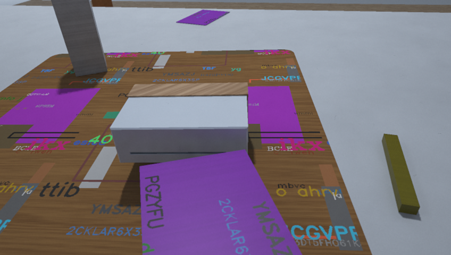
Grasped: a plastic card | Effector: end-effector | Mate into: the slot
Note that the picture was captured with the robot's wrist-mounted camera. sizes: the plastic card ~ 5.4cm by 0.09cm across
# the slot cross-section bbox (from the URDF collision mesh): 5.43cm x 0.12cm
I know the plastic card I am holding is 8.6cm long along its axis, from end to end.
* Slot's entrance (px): (177, 153)
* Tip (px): (194, 158)
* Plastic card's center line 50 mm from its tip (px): (216, 236)
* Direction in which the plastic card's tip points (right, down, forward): [-0.25, -0.50, 0.83]
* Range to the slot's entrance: 17.6 cm
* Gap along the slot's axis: 14.6 mm
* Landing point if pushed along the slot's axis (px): (197, 140)
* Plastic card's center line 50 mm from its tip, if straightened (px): (177, 243)
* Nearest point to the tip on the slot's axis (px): (172, 170)

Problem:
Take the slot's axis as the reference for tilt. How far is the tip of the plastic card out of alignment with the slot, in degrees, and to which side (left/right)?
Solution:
15.6 degrees, left

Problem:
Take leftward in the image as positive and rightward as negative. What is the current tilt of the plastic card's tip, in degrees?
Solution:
15.6°

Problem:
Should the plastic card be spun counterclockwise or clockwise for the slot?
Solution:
Counterclockwise

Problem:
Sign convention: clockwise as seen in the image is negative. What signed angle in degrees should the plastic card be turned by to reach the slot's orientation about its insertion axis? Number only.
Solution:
1.8

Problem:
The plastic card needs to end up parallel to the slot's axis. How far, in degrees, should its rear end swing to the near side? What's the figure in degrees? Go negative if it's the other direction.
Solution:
-6.5

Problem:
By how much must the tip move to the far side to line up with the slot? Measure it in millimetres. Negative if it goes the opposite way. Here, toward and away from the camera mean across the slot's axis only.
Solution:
11.6

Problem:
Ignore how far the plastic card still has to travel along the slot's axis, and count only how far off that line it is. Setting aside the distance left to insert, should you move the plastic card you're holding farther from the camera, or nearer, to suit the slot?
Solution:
Farther
